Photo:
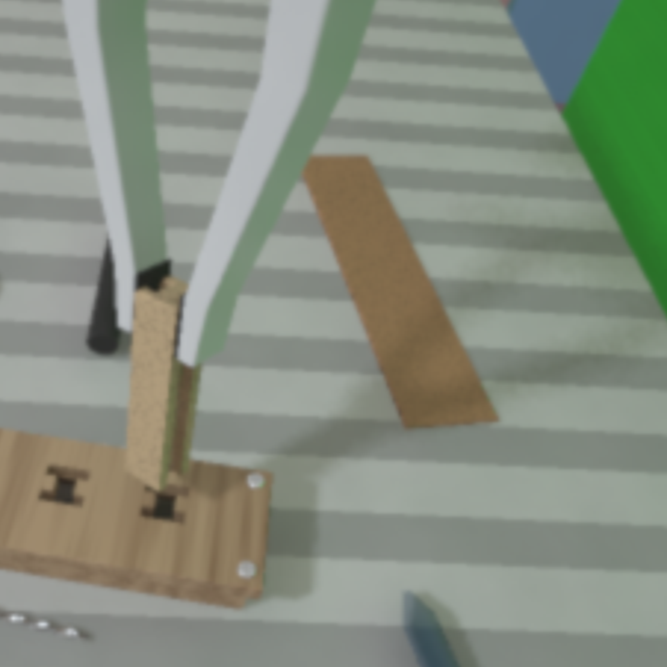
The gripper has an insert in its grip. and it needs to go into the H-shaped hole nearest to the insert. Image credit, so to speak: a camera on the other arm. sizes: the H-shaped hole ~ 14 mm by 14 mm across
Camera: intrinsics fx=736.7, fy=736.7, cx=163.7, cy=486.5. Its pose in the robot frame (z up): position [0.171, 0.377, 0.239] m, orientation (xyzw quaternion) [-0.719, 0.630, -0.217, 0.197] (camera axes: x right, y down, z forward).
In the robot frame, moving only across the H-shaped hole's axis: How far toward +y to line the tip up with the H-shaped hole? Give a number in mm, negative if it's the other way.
-4
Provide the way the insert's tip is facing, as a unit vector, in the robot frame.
[-0.23, -0.01, -0.97]
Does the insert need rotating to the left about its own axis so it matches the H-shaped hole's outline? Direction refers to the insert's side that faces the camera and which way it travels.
No
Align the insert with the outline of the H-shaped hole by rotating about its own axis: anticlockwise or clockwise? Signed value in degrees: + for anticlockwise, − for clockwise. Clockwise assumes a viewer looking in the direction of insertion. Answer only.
34
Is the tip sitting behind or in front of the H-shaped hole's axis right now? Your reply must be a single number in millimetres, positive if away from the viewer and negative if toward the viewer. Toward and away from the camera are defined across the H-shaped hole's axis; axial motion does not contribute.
1
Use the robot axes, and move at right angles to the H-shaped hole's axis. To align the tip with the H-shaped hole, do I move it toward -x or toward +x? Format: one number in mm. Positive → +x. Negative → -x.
-1
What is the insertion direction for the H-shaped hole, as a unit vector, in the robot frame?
[0.00, 0.00, -1.00]
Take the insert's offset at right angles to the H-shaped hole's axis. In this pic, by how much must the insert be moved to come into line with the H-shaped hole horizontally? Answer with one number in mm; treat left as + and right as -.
-4 mm
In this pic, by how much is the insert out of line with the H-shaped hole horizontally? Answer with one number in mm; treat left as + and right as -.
+4 mm
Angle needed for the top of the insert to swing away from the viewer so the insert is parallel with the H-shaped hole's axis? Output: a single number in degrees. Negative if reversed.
-13
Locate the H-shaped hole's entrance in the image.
(165, 501)
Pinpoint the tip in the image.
(156, 472)
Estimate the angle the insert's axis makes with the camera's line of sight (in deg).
48°
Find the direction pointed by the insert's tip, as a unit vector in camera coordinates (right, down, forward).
[-0.08, 0.73, 0.68]
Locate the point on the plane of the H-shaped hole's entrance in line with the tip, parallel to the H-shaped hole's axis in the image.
(154, 498)
